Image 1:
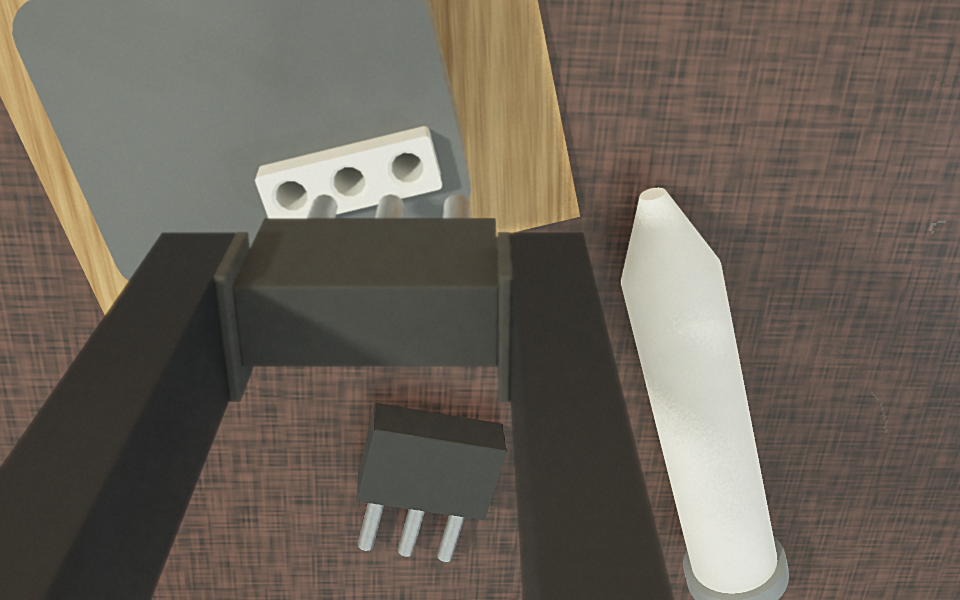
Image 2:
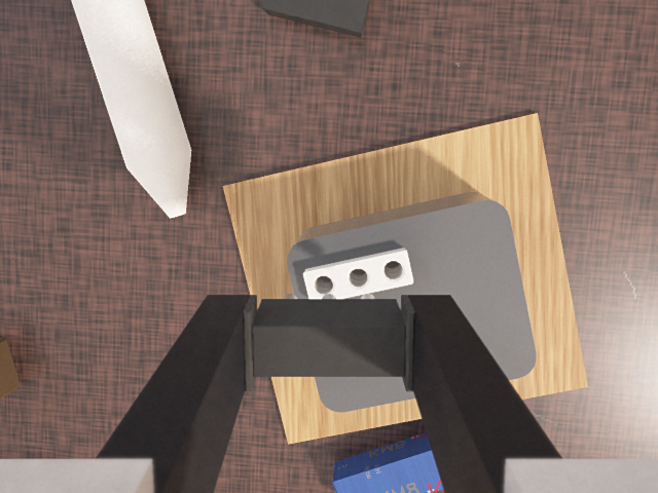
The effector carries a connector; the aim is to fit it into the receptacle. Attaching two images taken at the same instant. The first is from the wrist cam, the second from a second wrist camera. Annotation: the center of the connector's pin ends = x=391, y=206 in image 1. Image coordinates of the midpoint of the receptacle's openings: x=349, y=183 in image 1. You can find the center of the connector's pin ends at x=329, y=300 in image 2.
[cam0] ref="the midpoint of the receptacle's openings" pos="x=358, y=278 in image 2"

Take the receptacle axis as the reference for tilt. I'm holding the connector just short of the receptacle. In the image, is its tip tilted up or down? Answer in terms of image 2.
Up
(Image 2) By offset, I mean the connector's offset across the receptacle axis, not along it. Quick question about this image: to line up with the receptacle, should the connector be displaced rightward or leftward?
It should be displaced rightward.
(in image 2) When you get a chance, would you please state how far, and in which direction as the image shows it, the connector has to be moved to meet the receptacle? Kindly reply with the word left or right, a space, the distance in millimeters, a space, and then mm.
right 9 mm
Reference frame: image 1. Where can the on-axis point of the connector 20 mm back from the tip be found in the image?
x=382, y=251
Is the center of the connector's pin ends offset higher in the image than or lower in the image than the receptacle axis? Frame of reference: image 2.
lower
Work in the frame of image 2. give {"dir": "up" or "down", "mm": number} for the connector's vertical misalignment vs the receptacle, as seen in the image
{"dir": "down", "mm": 3}
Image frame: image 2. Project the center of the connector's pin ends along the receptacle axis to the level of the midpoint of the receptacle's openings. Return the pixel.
x=332, y=287
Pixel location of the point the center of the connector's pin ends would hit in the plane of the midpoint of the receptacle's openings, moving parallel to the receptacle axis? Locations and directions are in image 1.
x=391, y=166
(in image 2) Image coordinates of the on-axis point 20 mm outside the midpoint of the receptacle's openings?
x=356, y=291
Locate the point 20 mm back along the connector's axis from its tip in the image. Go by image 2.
x=329, y=320
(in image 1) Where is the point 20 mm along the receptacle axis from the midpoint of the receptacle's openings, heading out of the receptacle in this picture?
x=344, y=225
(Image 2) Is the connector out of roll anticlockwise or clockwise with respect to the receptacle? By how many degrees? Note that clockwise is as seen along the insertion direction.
13° clockwise
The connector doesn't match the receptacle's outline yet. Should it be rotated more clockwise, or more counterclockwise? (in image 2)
It should be rotated more counterclockwise.
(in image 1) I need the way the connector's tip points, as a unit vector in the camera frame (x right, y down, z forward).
[0.00, -0.45, 0.89]
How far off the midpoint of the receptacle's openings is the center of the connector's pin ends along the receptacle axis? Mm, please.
19 mm
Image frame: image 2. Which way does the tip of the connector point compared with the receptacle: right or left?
Left
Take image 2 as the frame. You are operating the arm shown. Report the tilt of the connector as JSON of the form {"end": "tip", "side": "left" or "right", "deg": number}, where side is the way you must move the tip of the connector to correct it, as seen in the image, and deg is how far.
{"end": "tip", "side": "right", "deg": 4}
